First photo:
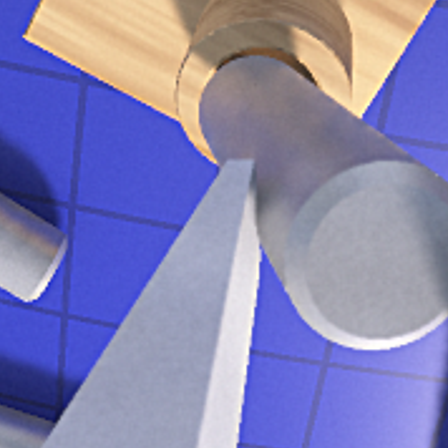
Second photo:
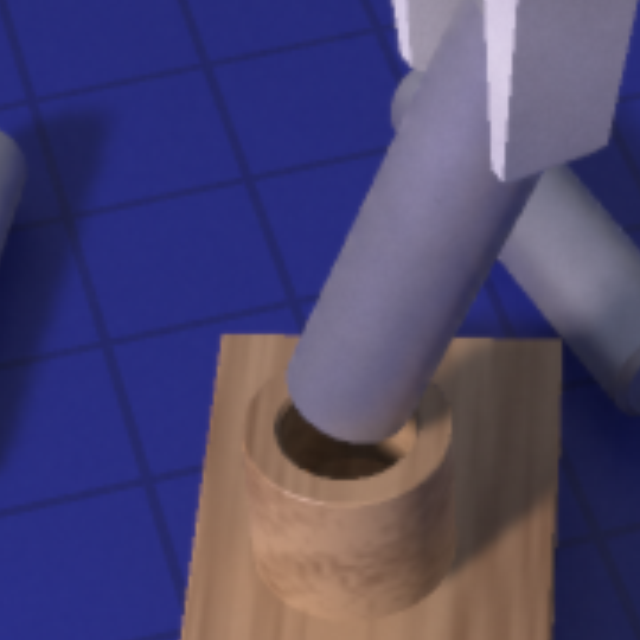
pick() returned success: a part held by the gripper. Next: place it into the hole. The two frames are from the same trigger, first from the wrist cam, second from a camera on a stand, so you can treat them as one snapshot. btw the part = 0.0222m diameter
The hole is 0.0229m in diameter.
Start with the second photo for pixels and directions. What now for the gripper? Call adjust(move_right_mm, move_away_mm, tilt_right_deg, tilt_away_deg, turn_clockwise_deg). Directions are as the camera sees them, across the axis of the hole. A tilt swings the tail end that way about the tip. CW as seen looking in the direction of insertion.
adjust(-0.2, -1.6, -19, 7, 0)
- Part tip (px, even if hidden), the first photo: (253, 110)
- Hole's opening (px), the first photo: (263, 102)
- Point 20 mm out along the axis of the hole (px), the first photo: (254, 148)
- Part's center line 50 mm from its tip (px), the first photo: (304, 169)
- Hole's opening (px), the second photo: (347, 426)
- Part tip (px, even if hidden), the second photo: (346, 395)
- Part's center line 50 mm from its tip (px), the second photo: (445, 201)
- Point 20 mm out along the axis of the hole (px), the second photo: (342, 340)
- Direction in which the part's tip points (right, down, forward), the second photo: [-0.29, 0.50, 0.82]
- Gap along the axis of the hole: 0.56 cm
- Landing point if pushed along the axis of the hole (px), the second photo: (348, 419)
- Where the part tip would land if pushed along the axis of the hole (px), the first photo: (256, 98)
